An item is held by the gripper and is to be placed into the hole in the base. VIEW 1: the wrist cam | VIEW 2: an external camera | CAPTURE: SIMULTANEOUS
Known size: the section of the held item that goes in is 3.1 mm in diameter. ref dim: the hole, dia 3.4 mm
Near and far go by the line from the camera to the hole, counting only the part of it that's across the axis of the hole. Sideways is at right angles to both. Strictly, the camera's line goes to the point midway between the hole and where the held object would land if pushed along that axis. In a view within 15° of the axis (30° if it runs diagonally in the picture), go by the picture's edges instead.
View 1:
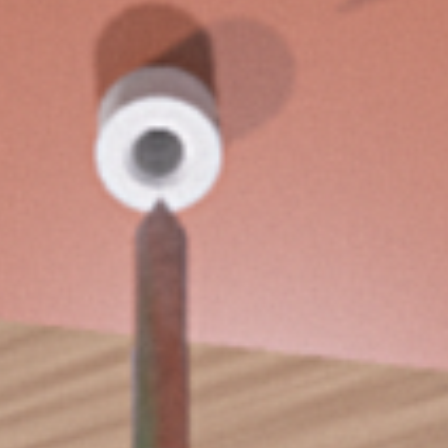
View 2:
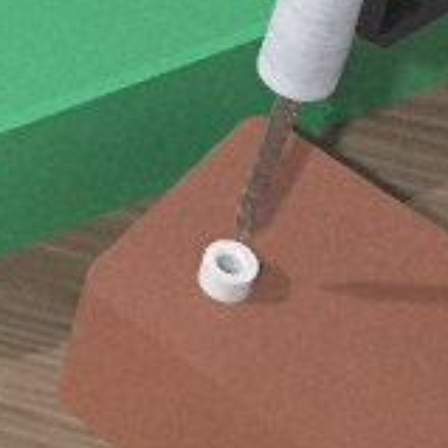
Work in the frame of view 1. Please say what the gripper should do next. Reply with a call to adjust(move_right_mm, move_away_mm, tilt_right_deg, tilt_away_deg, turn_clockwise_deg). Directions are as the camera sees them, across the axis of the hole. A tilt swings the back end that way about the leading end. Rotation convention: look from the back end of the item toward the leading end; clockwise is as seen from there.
adjust(-0.1, 0.0, 0, 0, 0)
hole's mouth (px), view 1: (158, 156)
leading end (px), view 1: (160, 198)
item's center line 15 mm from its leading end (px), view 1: (160, 333)
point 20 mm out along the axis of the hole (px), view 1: (158, 329)
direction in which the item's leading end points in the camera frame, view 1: [0.00, -0.66, 0.75]
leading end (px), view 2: (240, 237)
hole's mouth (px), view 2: (231, 261)
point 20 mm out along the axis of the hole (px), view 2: (263, 168)
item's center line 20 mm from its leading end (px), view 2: (272, 142)
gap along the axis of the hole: 5.4 mm
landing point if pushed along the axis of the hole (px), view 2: (232, 262)
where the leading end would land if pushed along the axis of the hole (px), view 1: (160, 155)
